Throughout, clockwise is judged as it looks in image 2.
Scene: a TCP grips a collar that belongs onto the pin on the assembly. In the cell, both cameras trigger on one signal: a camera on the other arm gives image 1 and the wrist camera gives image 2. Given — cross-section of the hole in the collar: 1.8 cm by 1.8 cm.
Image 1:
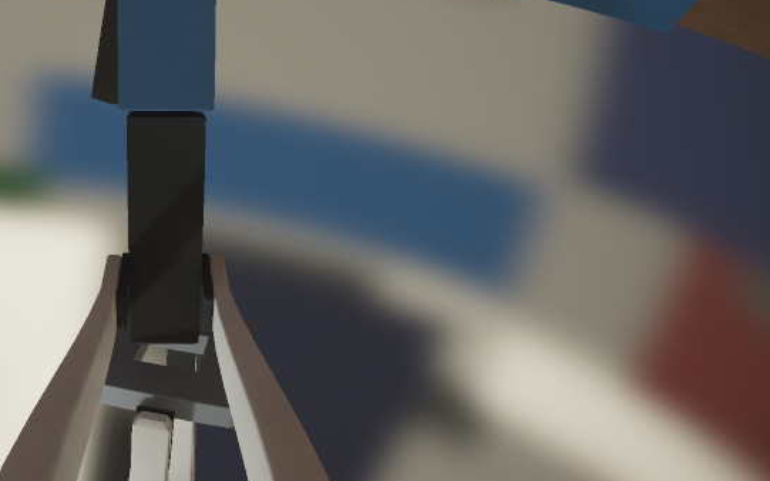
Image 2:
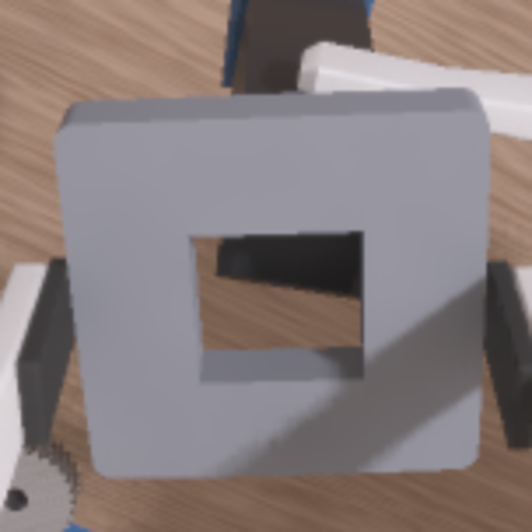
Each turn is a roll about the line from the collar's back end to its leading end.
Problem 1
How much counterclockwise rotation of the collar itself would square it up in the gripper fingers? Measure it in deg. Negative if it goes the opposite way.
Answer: -2.4
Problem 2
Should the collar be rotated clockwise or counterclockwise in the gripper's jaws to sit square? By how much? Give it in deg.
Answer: clockwise, 2.4 deg
